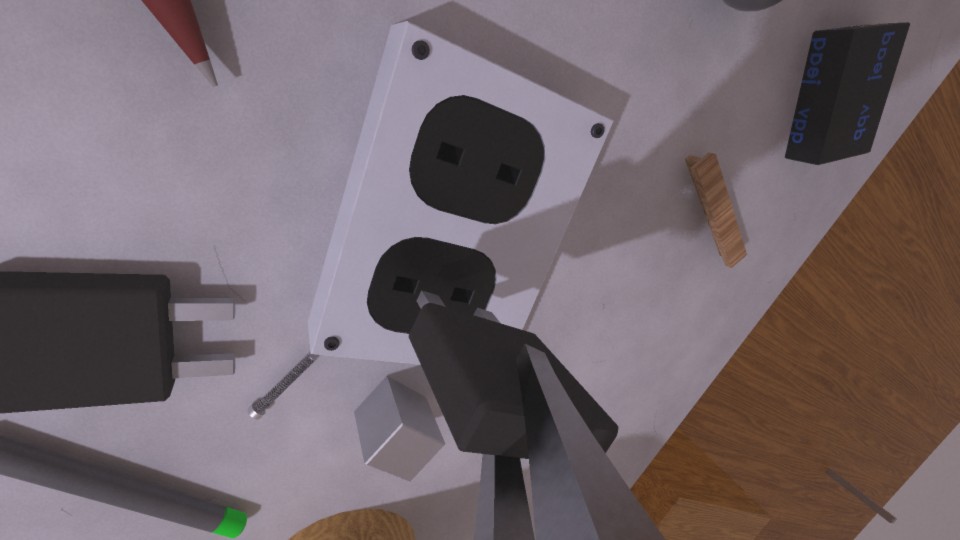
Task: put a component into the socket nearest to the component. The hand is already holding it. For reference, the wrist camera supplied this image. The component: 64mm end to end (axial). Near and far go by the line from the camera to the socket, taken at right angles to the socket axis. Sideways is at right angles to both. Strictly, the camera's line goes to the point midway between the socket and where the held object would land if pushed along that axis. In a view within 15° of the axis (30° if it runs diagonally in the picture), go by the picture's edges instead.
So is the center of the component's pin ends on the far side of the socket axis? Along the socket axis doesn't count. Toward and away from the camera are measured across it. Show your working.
Tip at [455, 306], socket at [434, 290]
Gap along the axis ≈ 10.2 mm
Pushed straight in, it lands at [446, 292]
Its miss has a component of 7.9 px away from the camera
Scale that way ≈ 2.37 px/mm
Offset = 7.9 / 2.37 = 3.3 mm
Answer: Yes
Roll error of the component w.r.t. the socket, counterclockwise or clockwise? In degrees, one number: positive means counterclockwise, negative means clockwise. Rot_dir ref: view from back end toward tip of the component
-7
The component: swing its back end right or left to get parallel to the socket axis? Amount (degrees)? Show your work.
Tip at [455, 306]
50 mm back along its center line: [520, 400]
If it were straight, that would be at [520, 400]
The difference has a component of 0.0 px right
At about 4.06 px/mm, that's 0.0 / 4.06 = 0.0 mm
Its back end leans asin(0.0 / 50) = 0° that way
Answer: 0°
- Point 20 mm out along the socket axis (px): [452, 318]
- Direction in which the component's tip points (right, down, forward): [-0.37, -0.40, 0.84]
